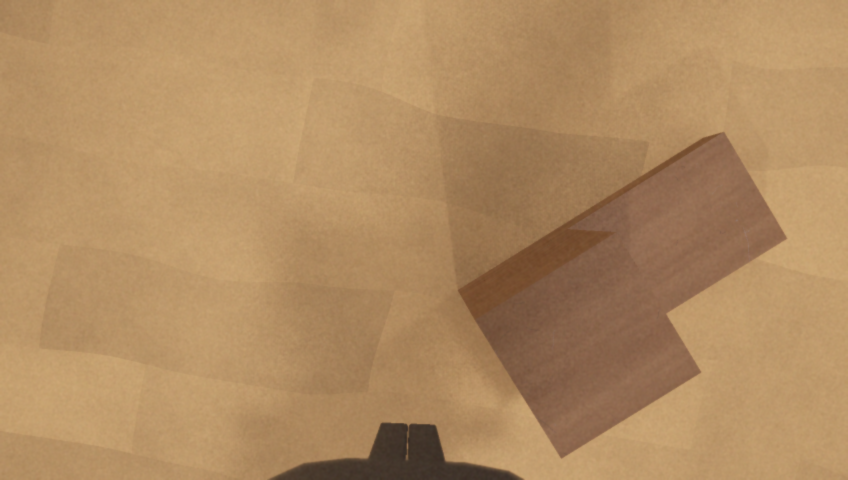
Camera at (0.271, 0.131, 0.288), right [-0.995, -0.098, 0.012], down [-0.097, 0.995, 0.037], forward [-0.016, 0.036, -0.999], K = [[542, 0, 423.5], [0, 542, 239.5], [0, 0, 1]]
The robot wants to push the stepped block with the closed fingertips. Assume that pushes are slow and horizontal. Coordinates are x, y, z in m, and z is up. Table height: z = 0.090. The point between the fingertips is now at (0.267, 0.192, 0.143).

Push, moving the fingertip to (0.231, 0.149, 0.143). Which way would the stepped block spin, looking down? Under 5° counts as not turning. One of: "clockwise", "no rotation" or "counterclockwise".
clockwise
